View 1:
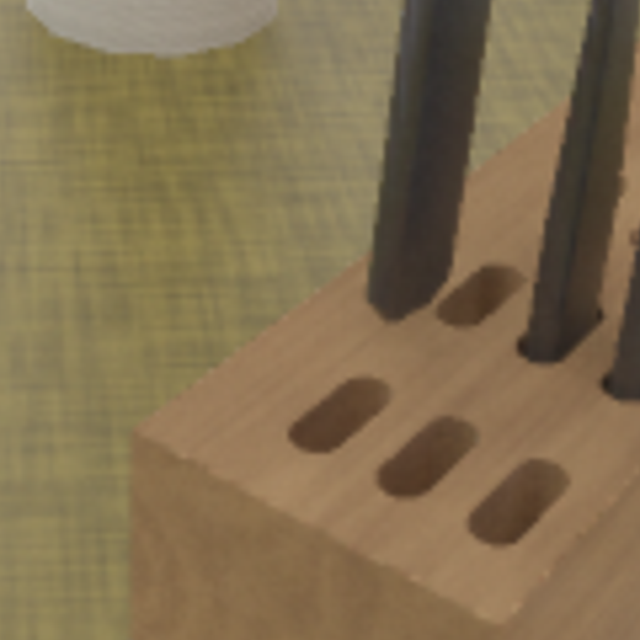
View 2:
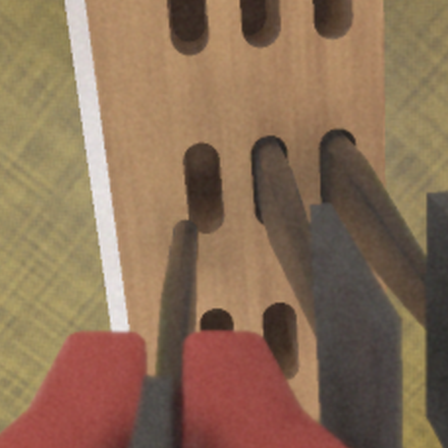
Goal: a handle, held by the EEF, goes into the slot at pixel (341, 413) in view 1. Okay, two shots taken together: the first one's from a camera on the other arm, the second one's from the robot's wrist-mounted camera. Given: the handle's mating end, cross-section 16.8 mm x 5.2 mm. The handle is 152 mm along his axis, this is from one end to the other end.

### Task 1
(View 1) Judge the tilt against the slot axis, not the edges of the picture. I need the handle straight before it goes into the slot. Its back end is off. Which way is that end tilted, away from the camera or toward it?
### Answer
Away from the camera.
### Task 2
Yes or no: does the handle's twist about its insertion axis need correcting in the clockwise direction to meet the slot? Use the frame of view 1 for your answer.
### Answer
No
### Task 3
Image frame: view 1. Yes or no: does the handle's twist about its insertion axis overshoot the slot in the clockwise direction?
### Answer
Yes
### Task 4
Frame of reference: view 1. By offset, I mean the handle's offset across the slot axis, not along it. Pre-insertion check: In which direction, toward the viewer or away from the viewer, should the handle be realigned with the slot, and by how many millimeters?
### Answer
Toward the viewer, 22.6 mm
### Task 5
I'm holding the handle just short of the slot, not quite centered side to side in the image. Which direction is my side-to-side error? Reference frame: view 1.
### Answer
Rightward.
